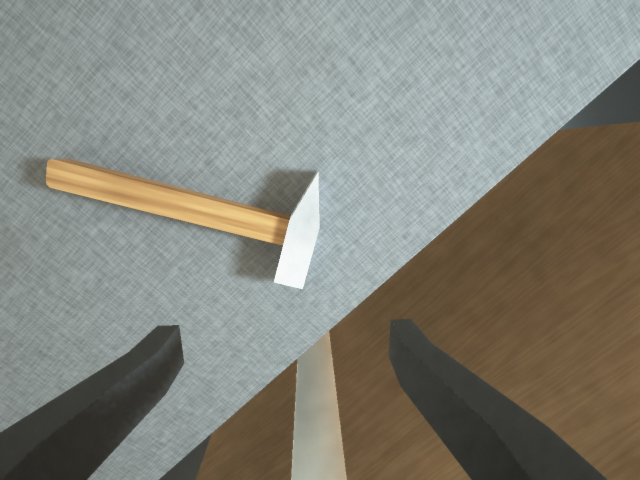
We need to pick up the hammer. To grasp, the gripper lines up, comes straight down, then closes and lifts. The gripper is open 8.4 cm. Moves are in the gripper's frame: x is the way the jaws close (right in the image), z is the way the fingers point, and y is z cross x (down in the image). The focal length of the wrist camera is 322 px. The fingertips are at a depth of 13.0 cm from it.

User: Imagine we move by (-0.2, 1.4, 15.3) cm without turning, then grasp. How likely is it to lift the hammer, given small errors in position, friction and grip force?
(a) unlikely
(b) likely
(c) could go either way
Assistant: b

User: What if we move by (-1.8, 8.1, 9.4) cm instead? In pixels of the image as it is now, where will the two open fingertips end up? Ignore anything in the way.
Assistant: (217, 370) and (330, 366)

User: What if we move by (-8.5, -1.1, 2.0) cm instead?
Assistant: (2, 302) and (193, 298)

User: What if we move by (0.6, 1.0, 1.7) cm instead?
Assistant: (212, 342) and (393, 337)

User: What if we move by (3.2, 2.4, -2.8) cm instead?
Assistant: (253, 450) and (495, 440)
